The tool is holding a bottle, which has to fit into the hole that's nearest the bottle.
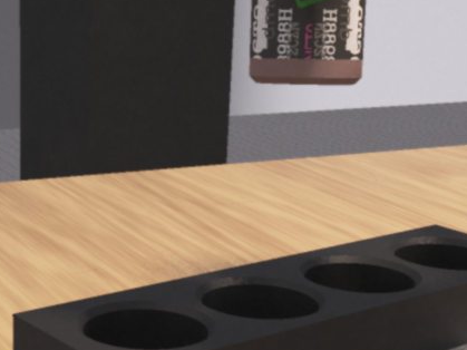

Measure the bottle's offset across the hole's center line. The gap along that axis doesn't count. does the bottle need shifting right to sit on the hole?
no
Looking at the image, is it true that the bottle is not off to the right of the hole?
No
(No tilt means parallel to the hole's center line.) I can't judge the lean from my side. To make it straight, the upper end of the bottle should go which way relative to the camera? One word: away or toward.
toward
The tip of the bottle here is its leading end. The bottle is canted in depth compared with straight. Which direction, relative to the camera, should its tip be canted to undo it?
Away from the camera
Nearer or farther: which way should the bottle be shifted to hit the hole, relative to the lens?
Farther
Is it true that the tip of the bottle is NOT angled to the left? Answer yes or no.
yes
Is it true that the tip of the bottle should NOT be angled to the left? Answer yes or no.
no
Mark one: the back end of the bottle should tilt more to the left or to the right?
right
